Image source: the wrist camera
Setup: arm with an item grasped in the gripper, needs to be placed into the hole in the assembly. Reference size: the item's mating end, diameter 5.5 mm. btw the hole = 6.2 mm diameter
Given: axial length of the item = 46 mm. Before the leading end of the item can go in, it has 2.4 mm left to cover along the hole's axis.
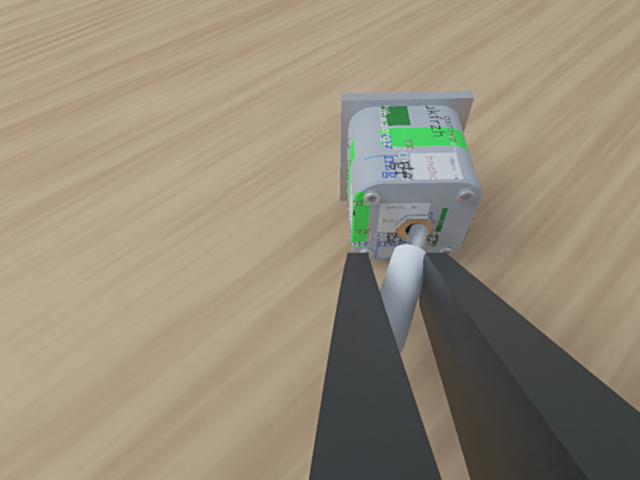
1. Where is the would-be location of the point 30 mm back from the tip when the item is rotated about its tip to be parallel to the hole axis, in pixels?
(436, 316)

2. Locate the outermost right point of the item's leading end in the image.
(426, 228)

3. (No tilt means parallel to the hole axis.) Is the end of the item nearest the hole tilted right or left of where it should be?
right

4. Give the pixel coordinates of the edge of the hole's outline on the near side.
(413, 223)

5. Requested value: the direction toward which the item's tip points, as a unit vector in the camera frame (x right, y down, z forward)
[0.36, -0.76, 0.53]

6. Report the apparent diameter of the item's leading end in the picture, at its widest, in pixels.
13 px

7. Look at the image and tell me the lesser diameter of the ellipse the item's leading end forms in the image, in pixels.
8 px

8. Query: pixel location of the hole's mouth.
(414, 229)

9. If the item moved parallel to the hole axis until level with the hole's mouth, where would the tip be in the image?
(419, 222)

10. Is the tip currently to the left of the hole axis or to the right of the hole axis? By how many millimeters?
right, 1.7 mm

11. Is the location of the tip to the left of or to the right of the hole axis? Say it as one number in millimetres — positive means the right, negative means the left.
1.7

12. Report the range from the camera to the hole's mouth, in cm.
13.9 cm

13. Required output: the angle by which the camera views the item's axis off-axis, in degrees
51 deg

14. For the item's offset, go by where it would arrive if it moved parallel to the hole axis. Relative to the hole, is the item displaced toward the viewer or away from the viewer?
Toward the viewer

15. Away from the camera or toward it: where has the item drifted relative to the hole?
Toward it

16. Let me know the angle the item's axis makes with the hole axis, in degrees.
21 deg
